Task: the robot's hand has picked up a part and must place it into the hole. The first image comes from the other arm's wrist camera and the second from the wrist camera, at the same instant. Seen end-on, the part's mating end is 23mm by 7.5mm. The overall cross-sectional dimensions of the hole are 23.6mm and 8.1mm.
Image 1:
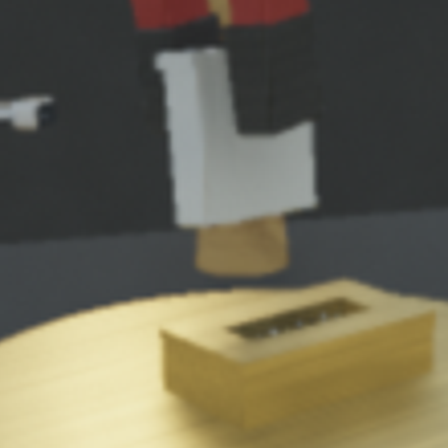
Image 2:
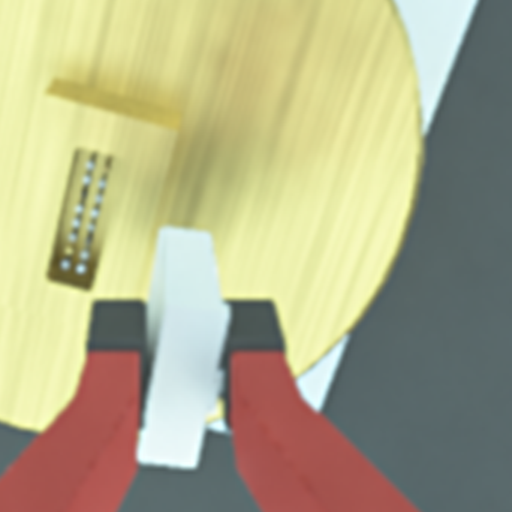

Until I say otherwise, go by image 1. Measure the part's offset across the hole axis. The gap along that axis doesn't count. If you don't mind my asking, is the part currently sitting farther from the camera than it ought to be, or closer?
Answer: farther

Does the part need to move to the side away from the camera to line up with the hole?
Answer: No

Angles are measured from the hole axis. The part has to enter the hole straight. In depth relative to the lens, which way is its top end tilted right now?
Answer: Away from the lens

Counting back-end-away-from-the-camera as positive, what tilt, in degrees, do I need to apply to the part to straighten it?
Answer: -6.8 degrees

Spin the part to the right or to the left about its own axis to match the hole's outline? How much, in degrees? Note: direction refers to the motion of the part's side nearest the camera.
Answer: 5.2° left

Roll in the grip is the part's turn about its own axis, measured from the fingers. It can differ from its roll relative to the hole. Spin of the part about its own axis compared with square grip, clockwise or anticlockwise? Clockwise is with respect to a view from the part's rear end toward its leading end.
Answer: clockwise

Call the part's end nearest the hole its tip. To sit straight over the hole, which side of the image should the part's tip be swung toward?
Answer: Left

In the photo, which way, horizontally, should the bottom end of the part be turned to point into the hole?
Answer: Left
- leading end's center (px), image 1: (248, 215)
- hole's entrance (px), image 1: (298, 318)
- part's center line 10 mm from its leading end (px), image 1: (243, 149)
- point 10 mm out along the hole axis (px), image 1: (298, 253)
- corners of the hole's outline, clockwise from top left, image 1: (219, 328), (340, 296), (375, 308), (252, 342)
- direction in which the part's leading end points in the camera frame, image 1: [0.08, 0.94, 0.34]
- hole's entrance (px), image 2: (84, 221)
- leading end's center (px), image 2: (173, 298)
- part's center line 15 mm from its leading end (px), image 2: (177, 350)
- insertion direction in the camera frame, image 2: [0.09, -0.45, 0.89]
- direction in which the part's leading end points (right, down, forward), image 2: [-0.03, -0.51, 0.86]
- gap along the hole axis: 12.1 mm
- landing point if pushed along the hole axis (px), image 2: (178, 265)
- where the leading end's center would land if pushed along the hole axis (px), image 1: (249, 290)

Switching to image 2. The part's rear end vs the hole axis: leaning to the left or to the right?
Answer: right

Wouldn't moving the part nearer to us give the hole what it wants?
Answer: Yes

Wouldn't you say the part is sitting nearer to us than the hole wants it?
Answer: No
